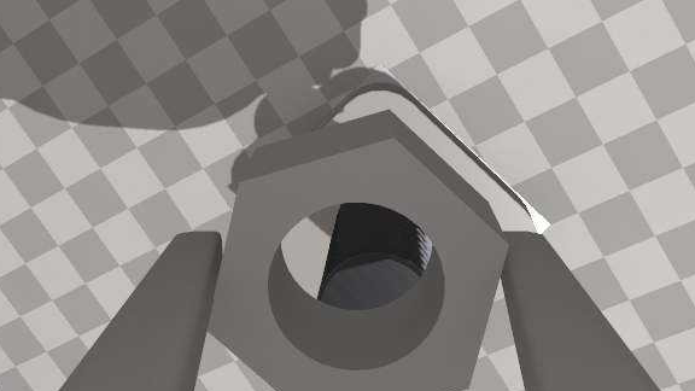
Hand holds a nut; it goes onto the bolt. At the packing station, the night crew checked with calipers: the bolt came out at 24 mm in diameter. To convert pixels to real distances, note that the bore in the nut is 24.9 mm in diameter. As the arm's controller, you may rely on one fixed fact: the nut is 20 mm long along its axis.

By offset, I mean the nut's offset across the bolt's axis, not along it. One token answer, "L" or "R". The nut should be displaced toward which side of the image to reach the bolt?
R
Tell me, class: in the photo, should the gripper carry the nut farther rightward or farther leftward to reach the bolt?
It should carry it farther rightward.
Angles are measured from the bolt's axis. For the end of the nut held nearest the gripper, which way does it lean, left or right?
right
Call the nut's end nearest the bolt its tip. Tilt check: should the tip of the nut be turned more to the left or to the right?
right
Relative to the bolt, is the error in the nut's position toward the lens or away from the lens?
Toward the lens
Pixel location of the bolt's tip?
x=376, y=312
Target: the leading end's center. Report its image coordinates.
x=356, y=238
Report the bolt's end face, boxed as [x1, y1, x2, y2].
[320, 258, 433, 365]
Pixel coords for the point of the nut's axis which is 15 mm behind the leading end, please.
x=356, y=273
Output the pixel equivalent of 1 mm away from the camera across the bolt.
5.0
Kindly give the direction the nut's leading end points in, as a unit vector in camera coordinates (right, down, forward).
[0.00, -0.17, 0.99]
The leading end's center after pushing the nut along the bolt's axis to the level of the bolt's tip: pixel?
x=362, y=202
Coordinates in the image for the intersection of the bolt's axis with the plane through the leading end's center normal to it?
x=373, y=363
